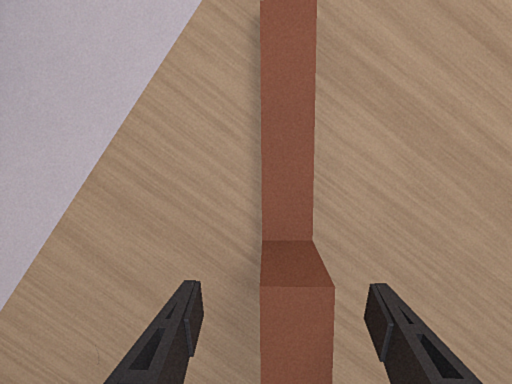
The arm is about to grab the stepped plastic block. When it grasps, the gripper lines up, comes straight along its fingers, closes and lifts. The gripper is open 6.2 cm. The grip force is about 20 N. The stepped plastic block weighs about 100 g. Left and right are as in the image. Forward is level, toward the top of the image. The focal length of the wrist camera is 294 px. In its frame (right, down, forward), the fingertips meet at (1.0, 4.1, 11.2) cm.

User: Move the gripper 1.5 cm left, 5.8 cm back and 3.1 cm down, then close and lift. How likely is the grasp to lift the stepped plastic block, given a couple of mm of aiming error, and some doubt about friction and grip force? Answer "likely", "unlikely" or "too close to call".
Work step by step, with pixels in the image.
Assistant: Open fingertips: (189, 370) and (309, 373)
Their height above the table: 3.2 cm
Way in: clear.
Between the pads: nothing. They close 1.1 cm to the side of it.
Answer: unlikely
